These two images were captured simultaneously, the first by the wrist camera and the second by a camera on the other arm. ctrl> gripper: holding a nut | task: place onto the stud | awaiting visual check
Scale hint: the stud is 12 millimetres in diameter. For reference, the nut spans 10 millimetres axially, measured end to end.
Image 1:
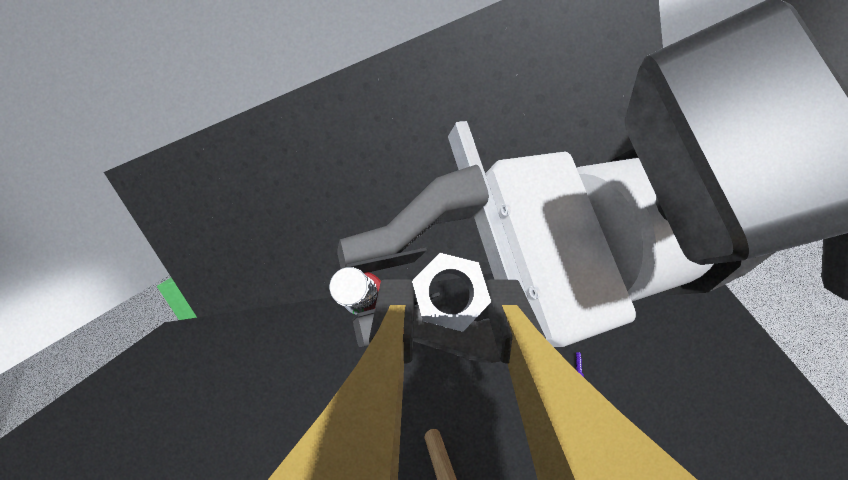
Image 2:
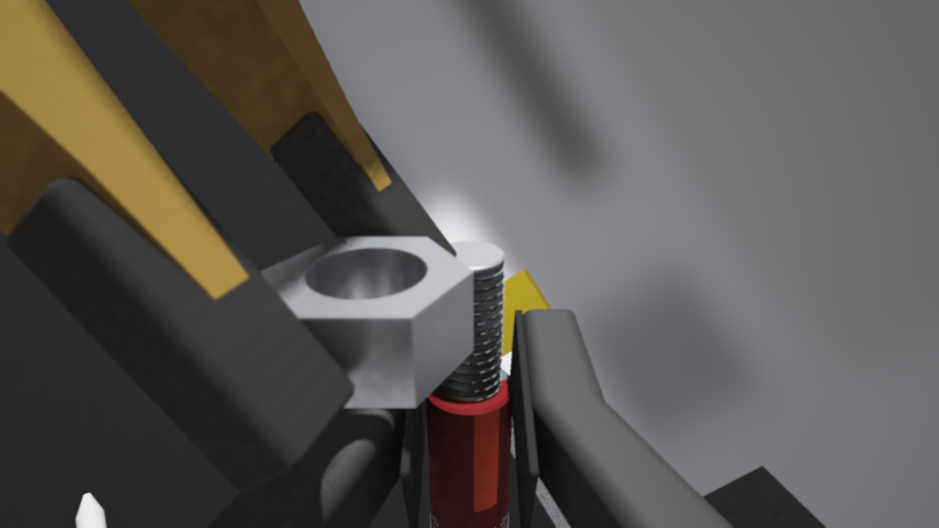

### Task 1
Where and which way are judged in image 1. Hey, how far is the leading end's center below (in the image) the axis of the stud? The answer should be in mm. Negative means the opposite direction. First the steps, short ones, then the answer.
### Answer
Leading end at (448, 294), stud at (348, 285)
Gap along the axis ≈ 0.2 mm
Pushed straight on, it lands at (448, 294)
Its miss has a component of 8.5 px down in the image
Scale that way ≈ 3.32 px/mm
Offset = 8.5 / 3.32 = 2.6 mm
=> +2.6

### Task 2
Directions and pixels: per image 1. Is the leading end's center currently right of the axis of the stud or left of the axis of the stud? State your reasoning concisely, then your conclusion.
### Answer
Leading end at (448, 294), stud at (348, 285)
Gap along the axis ≈ 0.2 mm
Pushed straight on, it lands at (448, 294)
Its miss has a component of 100.6 px right
Scale that way ≈ 3.3 px/mm
Offset = 100.6 / 3.3 = 30.5 mm
=> right

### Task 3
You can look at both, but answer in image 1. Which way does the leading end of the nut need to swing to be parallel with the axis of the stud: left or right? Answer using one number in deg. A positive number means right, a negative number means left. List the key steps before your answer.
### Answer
Leading end at (448, 294)
10 mm back along its center line: (451, 291)
If it were straight, that would be at (451, 291)
The difference has a component of 0.0 px left
At about 3.64 px/mm, that's 0.0 / 3.64 = 0.0 mm
Its back end leans asin(0.0 / 10) = 0° that way
=> 0
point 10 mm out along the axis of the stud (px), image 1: (341, 282)
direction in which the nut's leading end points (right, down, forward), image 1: [0.00, 0.24, 0.97]
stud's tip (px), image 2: (469, 253)
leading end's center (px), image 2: (374, 353)
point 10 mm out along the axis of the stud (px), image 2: (469, 193)
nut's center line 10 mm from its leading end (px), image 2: (367, 272)
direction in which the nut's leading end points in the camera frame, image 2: [0.00, 0.91, 0.42]
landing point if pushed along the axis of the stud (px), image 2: (374, 354)
